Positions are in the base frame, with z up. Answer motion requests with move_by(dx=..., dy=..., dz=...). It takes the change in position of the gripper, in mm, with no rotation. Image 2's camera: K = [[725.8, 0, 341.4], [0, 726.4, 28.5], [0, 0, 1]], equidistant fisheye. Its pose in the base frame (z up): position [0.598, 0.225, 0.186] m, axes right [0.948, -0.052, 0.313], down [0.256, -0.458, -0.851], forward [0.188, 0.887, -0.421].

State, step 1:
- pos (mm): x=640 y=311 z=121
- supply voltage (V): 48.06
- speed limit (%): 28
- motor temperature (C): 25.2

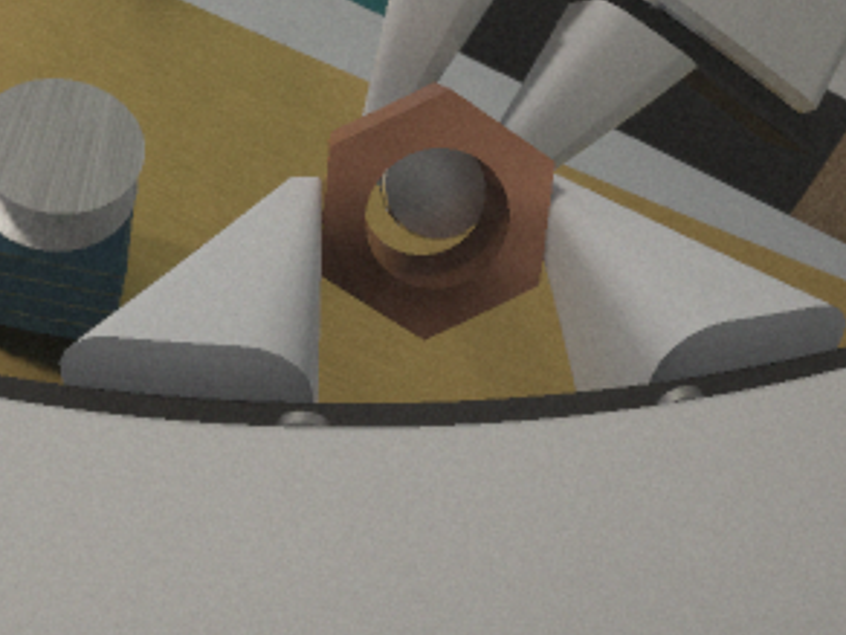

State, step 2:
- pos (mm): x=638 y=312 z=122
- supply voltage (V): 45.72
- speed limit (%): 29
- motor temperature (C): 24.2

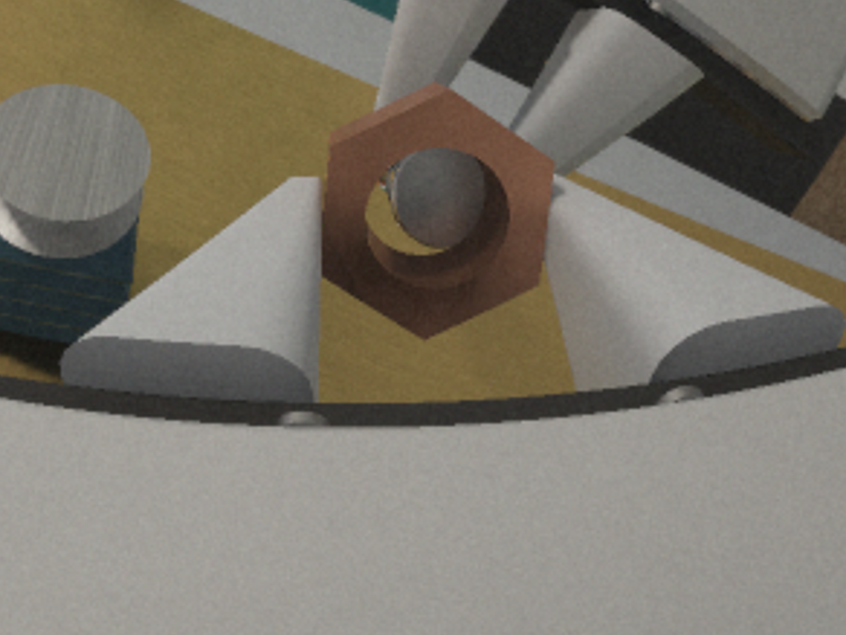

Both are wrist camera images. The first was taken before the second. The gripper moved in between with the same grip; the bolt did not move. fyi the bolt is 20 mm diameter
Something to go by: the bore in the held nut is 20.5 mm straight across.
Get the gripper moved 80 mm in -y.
move_by(dx=0, dy=-80, dz=0)
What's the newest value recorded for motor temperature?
24.2 C
